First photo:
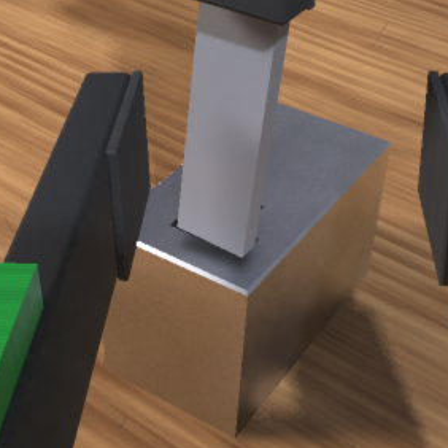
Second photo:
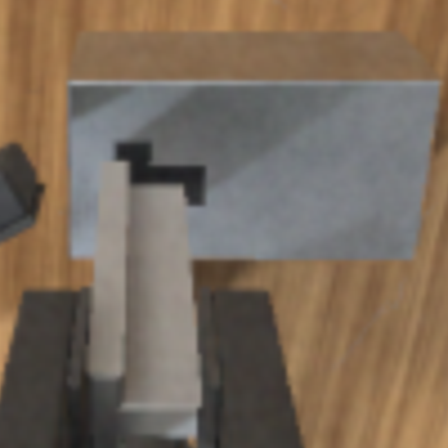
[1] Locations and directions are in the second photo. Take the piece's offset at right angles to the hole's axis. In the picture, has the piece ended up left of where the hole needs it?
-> Yes
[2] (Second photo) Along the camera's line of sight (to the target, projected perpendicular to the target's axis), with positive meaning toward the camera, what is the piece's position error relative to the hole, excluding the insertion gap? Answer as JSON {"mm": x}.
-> {"mm": -2}
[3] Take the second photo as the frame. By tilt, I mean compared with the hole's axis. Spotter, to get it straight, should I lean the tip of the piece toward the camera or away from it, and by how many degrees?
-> Away from the camera, 3°
